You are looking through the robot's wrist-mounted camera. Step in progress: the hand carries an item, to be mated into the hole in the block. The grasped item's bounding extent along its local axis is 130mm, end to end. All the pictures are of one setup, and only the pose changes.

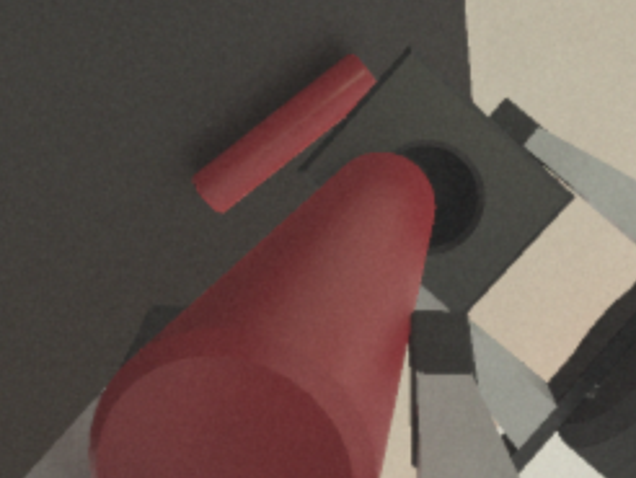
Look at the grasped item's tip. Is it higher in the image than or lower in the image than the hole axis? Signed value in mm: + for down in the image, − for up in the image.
0
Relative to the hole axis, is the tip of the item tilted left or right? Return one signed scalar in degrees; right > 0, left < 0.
7
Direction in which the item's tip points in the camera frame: [0.10, -0.15, 0.98]

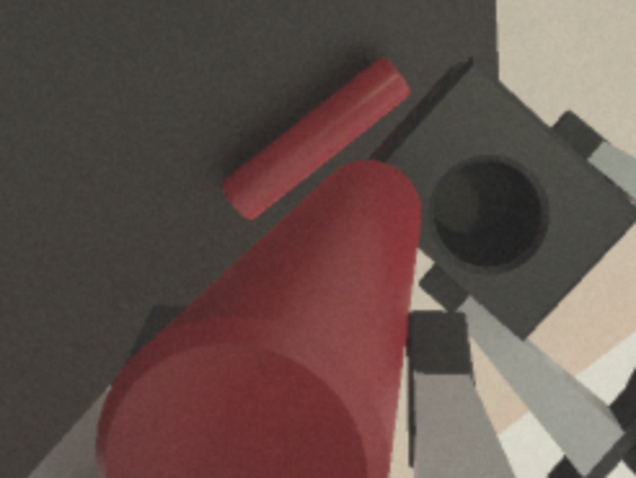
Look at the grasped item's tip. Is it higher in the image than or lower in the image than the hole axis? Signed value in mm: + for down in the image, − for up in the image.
-1
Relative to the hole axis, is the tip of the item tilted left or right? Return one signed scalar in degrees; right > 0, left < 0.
4
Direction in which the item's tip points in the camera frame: [0.06, -0.12, 0.99]

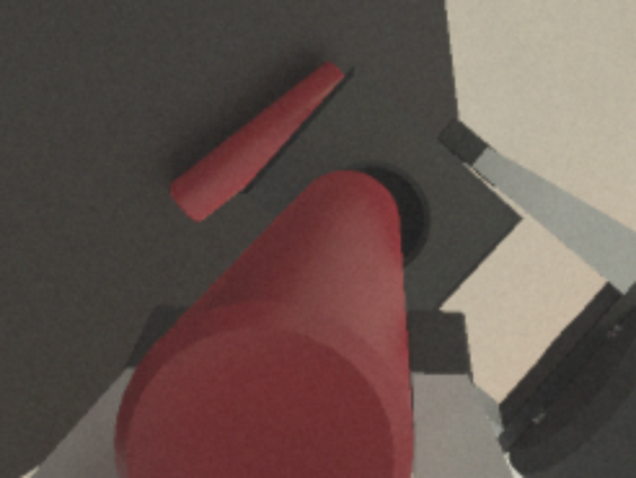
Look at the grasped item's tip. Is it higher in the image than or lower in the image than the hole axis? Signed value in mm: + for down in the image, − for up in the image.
-1
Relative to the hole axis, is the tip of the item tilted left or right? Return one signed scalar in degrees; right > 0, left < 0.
0
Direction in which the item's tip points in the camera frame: [0.00, -0.09, 1.00]

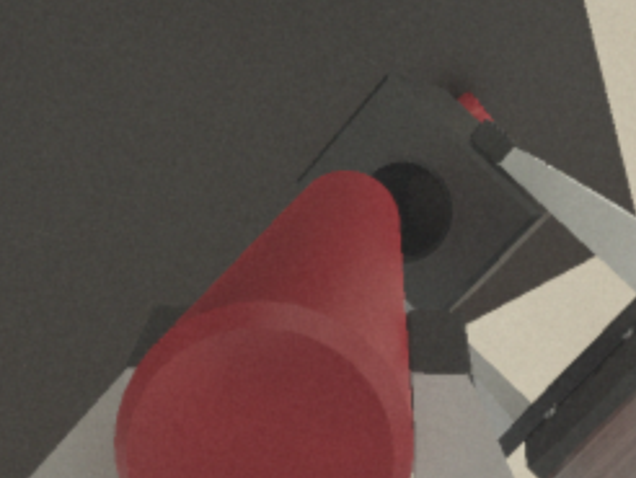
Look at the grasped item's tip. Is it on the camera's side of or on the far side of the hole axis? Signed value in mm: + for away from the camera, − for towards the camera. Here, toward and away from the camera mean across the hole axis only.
5
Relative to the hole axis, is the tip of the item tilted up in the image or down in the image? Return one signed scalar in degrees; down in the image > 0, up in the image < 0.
-9
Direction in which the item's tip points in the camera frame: [0.00, -0.09, 1.00]
